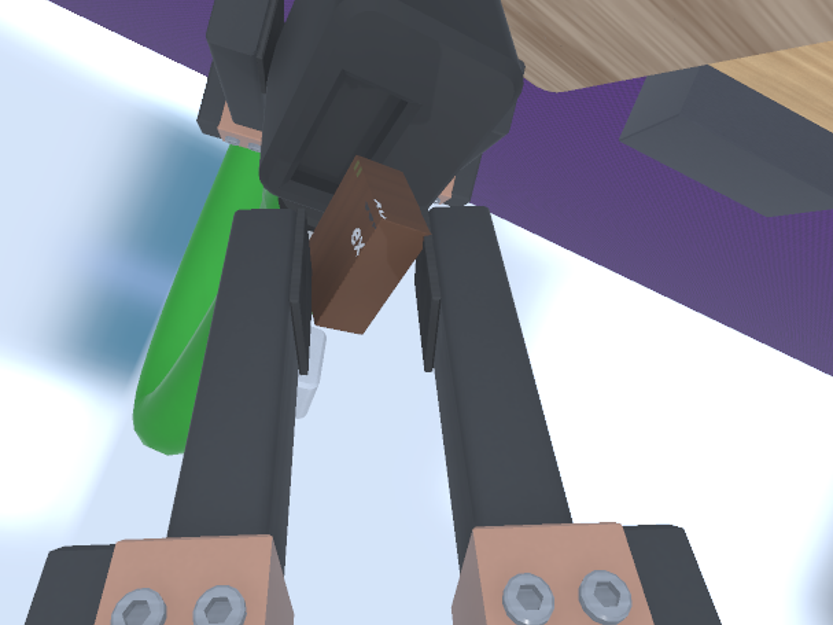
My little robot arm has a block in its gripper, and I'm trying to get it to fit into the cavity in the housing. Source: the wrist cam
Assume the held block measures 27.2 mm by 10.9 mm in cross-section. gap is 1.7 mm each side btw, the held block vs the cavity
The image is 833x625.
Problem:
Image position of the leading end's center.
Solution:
[348, 216]
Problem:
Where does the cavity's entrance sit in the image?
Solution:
[346, 149]
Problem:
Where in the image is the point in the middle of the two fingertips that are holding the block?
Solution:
[363, 246]
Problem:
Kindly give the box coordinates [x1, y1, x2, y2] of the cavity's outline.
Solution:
[289, 81, 409, 204]
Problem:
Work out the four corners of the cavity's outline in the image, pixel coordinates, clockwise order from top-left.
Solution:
[346, 81], [409, 108], [345, 204], [289, 185]
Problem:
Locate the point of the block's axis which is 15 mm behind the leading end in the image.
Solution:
[364, 262]
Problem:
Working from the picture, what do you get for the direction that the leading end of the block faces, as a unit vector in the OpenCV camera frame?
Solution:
[-0.24, -0.71, 0.66]
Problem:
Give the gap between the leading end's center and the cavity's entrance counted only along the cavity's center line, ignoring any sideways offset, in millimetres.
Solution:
15.3
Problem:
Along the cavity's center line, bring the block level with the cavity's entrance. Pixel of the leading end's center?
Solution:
[347, 166]
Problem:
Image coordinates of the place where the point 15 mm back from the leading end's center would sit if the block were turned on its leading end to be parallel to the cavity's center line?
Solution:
[350, 271]
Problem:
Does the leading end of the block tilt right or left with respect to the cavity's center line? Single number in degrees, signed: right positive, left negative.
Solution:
-10.8
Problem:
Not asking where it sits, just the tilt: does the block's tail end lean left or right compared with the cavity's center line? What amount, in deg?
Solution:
10.8° right
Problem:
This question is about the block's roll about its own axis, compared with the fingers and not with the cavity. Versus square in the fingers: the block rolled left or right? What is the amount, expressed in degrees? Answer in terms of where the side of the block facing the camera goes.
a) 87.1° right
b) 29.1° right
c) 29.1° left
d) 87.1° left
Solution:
b
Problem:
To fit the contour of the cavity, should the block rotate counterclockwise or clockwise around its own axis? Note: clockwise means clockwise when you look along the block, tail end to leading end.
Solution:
counterclockwise
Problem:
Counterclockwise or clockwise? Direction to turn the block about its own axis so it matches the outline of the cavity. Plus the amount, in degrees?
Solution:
2.8° counterclockwise
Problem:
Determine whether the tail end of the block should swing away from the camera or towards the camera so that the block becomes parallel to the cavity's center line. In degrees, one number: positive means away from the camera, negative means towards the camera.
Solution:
8.9
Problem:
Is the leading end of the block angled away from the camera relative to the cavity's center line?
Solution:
yes
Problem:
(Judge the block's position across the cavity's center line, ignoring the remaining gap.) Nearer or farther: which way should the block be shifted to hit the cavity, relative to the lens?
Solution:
Nearer
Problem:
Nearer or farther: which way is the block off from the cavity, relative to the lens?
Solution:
Farther
